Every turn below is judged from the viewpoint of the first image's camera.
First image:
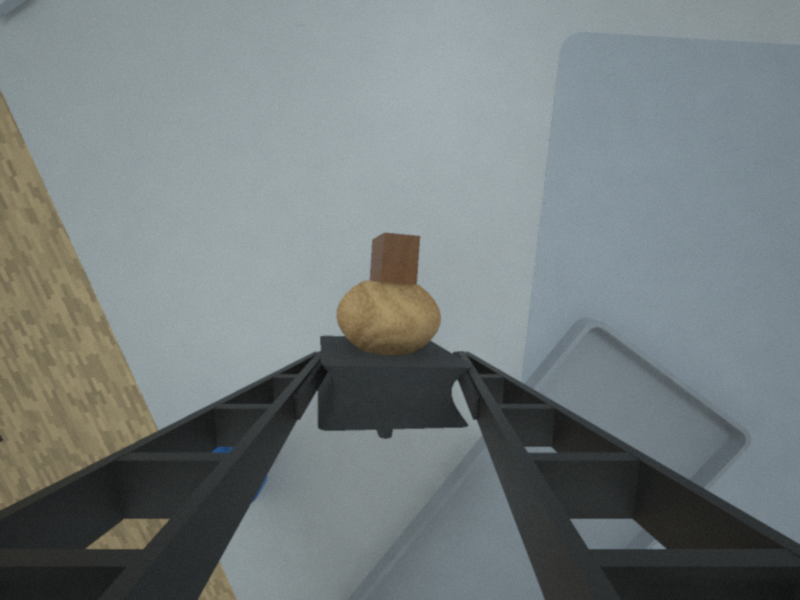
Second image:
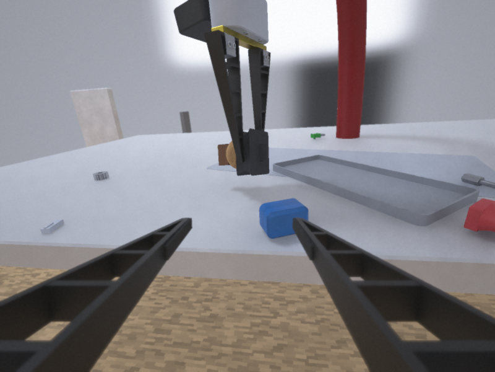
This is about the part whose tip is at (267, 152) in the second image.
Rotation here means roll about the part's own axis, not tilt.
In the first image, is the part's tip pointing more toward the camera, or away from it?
away

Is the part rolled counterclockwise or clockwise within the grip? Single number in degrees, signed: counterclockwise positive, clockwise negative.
13
